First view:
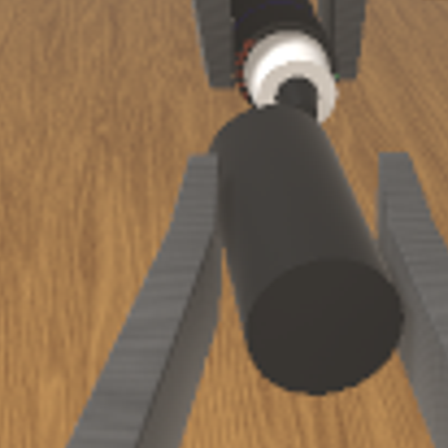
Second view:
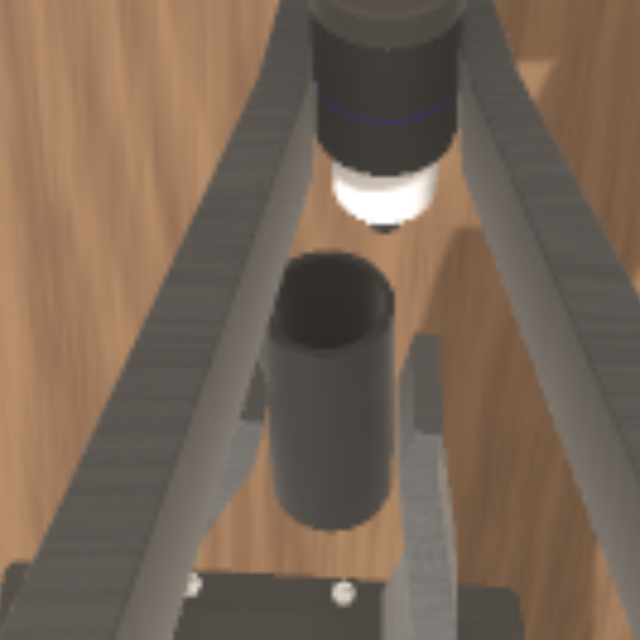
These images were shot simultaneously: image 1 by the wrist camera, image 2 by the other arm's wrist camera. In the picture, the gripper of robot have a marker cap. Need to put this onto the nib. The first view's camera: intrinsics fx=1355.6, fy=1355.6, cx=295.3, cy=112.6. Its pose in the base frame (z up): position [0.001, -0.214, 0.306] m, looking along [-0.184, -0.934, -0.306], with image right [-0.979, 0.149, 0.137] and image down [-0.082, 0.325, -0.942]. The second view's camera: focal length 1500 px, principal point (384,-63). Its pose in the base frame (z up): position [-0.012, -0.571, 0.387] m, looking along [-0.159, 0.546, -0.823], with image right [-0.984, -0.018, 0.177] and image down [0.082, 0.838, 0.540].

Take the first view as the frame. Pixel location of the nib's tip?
(304,115)
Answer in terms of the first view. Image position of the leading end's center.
(269,163)
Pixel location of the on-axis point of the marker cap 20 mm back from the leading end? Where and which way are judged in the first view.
(290,226)
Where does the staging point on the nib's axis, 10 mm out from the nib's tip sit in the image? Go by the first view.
(314,141)
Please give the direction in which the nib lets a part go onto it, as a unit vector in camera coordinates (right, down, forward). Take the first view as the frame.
[-0.16, -0.42, 0.90]
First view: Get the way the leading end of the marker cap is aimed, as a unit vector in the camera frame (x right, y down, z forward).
[-0.17, -0.41, 0.90]
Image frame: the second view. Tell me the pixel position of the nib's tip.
(384,220)
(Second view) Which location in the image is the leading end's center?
(326,302)
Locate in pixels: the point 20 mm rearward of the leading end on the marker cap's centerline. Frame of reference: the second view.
(329,383)
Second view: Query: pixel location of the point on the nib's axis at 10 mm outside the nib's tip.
(384,266)
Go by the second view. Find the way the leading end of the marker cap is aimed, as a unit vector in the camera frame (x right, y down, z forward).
[0.00, -0.78, -0.62]
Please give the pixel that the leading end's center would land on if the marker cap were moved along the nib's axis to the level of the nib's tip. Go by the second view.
(324,224)
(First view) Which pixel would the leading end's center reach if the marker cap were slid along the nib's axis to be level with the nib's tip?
(254,115)
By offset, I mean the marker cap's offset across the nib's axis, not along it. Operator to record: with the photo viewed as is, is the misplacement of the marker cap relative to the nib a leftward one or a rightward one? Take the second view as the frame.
Leftward
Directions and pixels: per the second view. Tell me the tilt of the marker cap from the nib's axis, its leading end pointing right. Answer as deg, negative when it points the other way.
0
